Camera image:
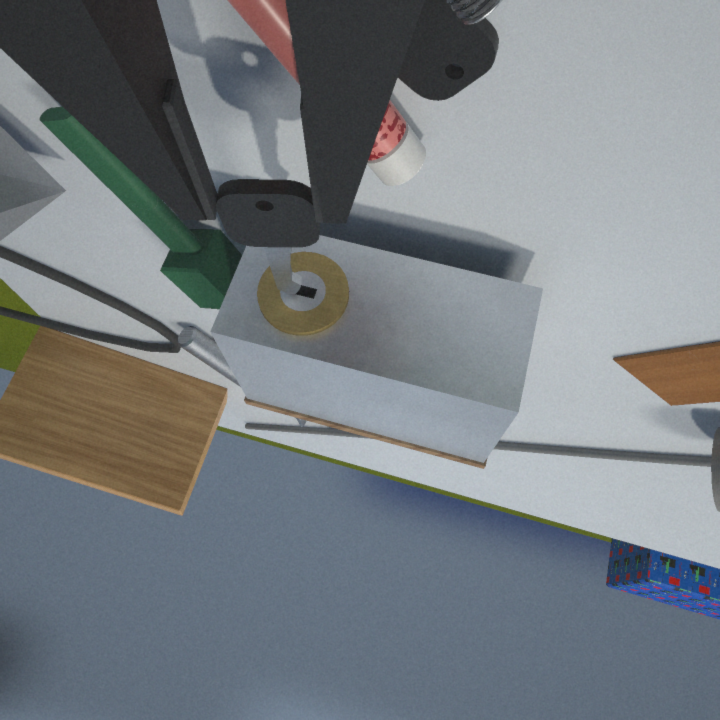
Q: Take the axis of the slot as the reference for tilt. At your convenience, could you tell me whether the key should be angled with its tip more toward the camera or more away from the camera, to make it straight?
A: Toward
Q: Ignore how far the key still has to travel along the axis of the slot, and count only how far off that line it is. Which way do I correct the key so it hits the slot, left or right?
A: right
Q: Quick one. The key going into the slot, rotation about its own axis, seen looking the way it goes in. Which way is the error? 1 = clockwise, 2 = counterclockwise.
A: 2
